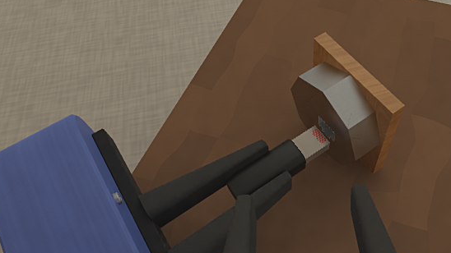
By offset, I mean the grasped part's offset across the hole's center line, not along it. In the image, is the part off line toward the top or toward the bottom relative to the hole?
Toward the bottom
